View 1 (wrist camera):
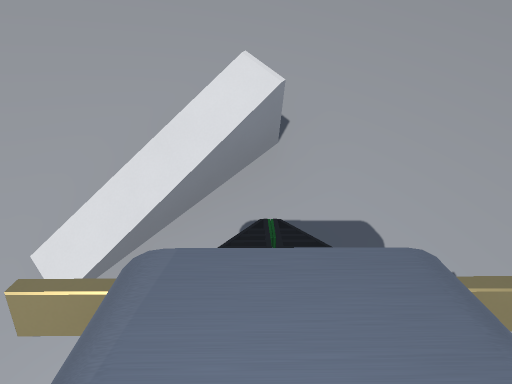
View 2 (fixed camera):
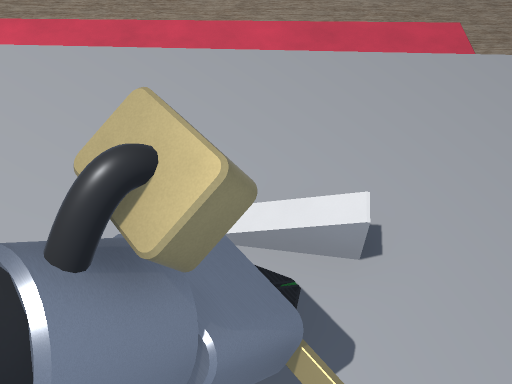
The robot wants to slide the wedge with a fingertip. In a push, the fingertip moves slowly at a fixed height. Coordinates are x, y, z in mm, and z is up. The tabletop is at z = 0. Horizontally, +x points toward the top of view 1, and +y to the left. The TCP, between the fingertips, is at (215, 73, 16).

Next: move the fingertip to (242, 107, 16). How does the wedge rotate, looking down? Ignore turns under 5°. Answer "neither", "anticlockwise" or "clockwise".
clockwise
